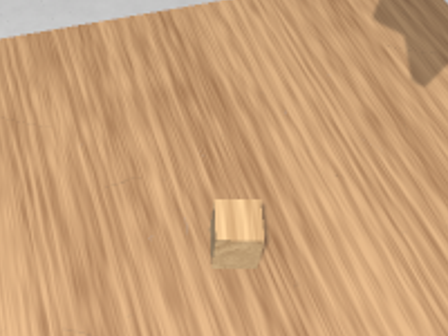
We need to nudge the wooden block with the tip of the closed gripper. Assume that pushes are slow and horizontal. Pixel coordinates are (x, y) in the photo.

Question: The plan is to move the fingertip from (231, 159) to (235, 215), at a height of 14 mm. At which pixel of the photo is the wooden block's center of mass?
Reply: (235, 234)

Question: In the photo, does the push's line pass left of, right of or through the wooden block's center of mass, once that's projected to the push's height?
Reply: Through it

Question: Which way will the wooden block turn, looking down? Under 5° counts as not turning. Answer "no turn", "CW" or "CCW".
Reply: no turn
